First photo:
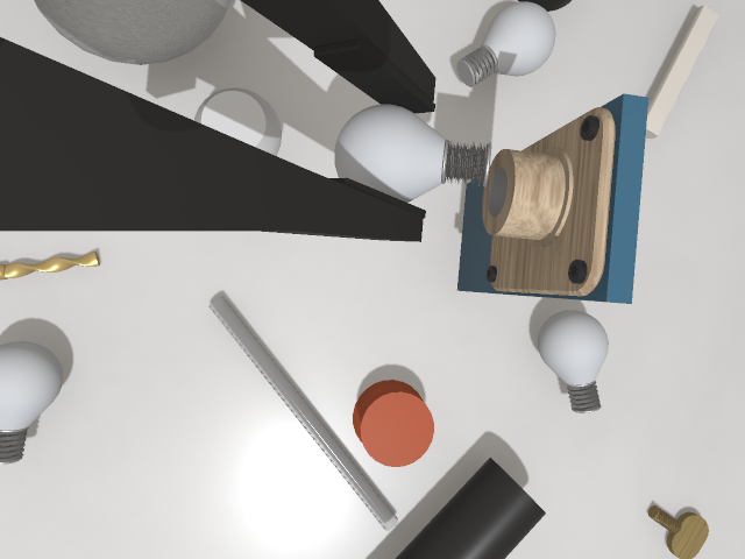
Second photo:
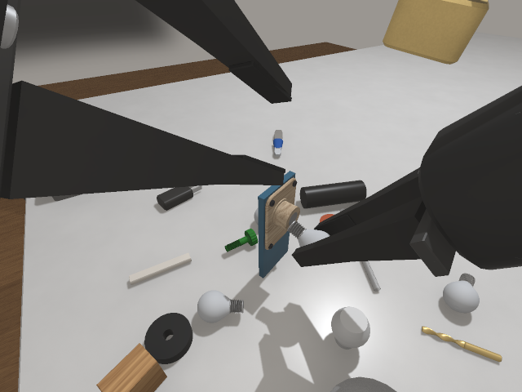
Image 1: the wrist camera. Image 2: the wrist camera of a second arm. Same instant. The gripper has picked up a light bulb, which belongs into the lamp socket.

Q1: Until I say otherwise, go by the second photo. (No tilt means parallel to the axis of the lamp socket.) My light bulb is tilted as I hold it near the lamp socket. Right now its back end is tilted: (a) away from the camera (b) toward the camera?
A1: a
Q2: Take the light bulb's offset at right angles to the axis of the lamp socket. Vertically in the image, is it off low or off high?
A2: Low
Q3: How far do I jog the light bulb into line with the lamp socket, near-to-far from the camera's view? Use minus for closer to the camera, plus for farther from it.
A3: +4.4 mm
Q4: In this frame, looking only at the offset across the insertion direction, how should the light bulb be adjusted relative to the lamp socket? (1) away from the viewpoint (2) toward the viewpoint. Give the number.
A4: 1
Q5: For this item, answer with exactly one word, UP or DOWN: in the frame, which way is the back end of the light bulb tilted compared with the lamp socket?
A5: DOWN
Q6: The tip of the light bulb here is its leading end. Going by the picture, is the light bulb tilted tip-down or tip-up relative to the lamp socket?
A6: tip-up
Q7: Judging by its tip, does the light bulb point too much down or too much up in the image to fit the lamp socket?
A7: up
